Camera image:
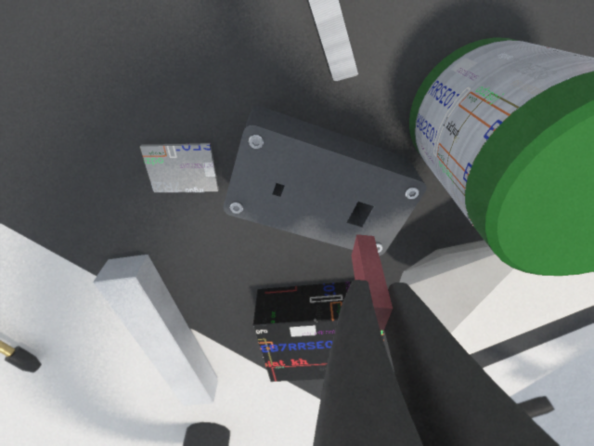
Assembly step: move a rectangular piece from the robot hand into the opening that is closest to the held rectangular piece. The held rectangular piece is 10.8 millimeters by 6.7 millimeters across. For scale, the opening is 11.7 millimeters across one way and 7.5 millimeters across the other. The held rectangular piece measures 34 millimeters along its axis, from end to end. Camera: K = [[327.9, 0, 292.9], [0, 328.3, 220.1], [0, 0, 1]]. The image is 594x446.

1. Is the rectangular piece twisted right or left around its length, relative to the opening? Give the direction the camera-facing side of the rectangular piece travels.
Left

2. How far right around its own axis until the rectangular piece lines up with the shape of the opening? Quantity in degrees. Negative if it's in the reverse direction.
15

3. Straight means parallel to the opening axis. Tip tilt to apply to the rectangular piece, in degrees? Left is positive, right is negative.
+2°

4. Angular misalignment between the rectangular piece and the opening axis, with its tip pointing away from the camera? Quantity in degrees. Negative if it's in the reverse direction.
0

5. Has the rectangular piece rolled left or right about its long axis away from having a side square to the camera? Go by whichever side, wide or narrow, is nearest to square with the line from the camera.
Right

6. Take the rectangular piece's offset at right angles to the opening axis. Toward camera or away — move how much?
1 mm toward the camera.

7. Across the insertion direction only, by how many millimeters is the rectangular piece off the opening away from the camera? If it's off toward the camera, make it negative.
+1 mm

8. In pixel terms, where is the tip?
(362, 245)

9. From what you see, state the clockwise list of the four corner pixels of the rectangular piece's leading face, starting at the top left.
(356, 234), (374, 235), (368, 256), (351, 255)

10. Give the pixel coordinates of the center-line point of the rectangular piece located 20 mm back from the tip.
(370, 284)

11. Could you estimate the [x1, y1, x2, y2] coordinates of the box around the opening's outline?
[346, 201, 374, 227]

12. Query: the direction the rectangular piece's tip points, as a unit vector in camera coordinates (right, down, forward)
[0.04, -0.59, 0.81]

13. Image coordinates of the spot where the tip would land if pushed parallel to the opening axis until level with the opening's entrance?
(355, 218)

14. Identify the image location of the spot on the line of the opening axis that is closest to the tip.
(368, 242)
